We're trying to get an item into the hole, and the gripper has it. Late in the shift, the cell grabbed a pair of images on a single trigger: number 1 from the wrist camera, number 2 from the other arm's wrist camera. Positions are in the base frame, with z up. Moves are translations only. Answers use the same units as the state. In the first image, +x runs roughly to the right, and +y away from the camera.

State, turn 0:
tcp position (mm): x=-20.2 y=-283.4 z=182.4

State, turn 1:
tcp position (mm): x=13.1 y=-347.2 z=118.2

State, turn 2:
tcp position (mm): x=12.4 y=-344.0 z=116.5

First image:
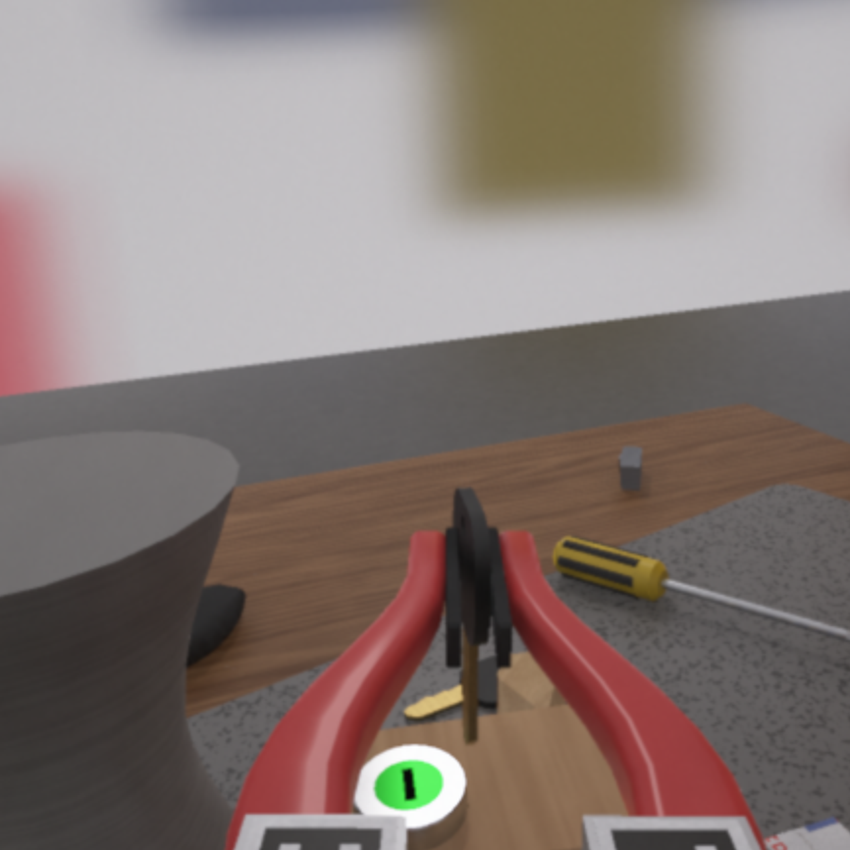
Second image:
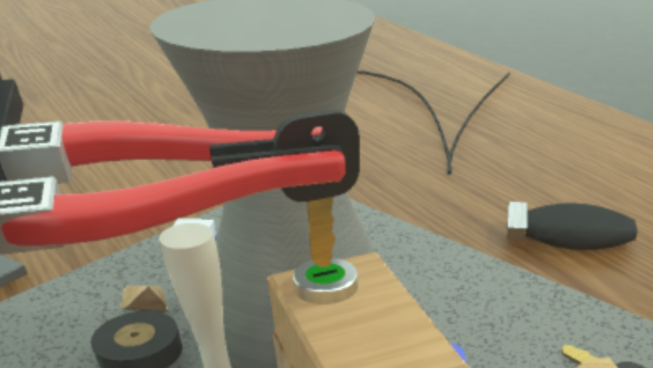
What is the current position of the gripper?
x=12.4 y=-344.0 z=116.5
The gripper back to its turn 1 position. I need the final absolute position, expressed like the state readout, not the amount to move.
x=13.1 y=-347.2 z=118.2
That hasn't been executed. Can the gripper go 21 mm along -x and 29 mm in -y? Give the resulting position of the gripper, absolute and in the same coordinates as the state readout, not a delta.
x=-8.6 y=-373.0 z=116.5
